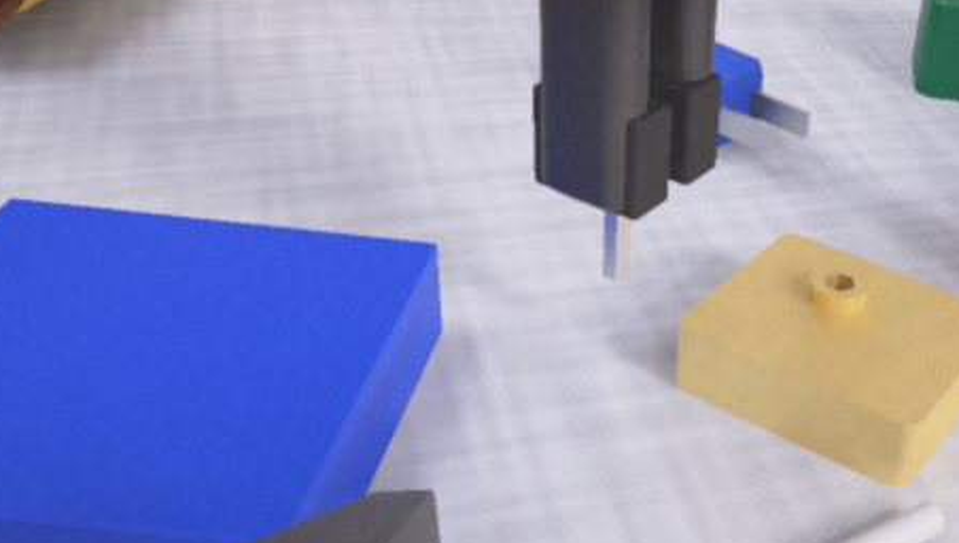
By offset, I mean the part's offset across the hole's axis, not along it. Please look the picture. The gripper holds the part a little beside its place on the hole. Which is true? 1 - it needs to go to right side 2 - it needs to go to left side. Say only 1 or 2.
1
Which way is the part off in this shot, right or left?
It's off to the left.
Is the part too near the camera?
Yes
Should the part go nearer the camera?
No
